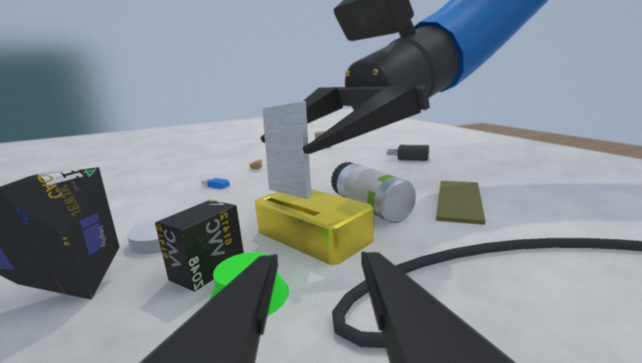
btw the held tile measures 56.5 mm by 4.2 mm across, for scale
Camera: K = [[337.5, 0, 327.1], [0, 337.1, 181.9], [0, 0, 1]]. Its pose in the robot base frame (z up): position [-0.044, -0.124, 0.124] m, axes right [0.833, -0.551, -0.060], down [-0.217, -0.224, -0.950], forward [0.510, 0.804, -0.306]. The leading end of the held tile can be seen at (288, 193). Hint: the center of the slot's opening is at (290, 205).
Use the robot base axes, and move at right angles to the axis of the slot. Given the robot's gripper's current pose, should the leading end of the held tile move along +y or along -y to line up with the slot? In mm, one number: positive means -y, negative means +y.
0
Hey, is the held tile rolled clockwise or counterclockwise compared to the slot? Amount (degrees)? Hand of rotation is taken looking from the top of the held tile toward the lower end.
9° clockwise
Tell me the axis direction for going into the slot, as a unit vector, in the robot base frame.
[0.00, 0.00, -1.00]
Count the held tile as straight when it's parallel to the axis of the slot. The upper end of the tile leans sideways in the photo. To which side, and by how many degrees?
Right, 2°
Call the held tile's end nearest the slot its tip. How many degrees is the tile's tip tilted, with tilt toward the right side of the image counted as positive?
-2°
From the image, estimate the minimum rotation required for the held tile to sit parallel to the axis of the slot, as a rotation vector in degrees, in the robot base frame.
[7, -5, 0]
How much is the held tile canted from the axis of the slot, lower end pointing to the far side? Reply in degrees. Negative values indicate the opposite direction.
-9
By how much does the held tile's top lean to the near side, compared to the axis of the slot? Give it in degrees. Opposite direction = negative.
-9
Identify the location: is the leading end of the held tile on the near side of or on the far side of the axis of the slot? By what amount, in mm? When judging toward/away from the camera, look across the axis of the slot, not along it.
0 mm
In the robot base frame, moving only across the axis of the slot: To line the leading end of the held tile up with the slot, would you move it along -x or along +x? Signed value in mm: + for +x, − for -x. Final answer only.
0
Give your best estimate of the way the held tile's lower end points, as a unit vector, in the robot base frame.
[-0.09, -0.12, -0.99]
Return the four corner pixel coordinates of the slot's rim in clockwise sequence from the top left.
(264, 199), (270, 196), (320, 212), (314, 215)
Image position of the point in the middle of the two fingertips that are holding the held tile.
(281, 145)
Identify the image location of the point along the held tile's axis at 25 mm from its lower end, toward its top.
(286, 161)
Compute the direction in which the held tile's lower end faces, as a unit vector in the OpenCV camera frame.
[0.05, 0.99, 0.16]
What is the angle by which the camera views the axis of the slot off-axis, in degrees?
69
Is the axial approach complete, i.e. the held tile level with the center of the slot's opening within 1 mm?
no
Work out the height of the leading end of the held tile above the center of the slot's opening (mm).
10
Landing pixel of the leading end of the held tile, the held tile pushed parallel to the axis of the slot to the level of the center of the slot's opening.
(289, 205)
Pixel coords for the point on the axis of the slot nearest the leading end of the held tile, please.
(289, 193)
